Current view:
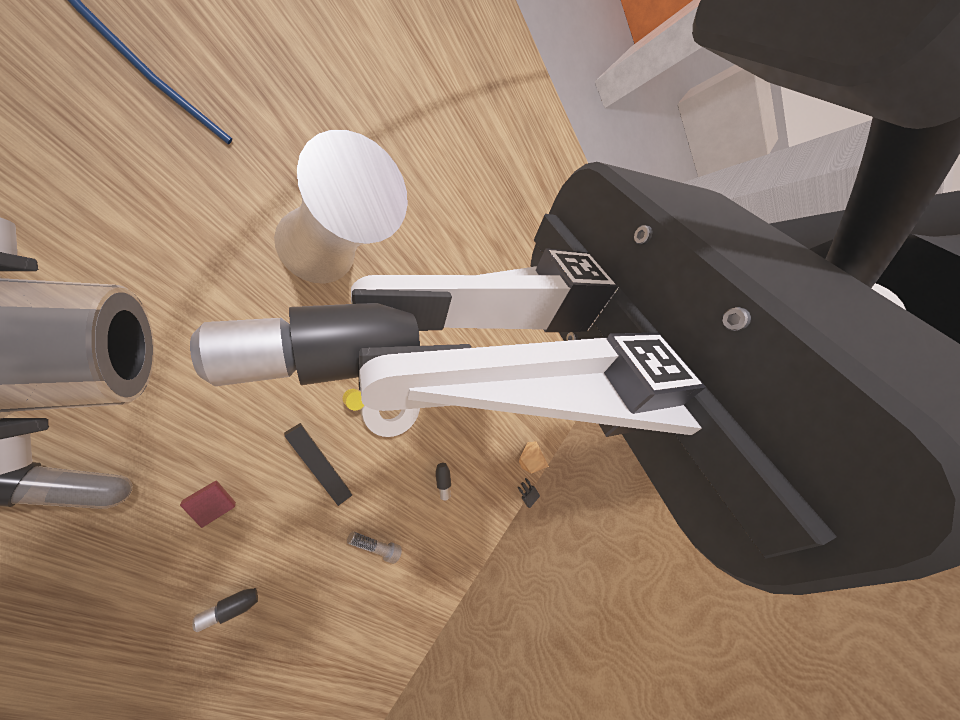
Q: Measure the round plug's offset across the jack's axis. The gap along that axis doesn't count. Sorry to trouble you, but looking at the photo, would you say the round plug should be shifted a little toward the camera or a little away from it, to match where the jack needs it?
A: away
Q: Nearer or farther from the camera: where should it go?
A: farther
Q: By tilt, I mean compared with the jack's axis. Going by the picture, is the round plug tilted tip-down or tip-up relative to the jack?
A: tip-down
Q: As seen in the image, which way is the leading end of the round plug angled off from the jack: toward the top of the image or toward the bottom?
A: bottom
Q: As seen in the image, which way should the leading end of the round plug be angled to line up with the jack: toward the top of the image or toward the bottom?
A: top
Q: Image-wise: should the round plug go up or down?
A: Up
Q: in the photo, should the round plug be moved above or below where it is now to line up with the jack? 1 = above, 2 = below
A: 1
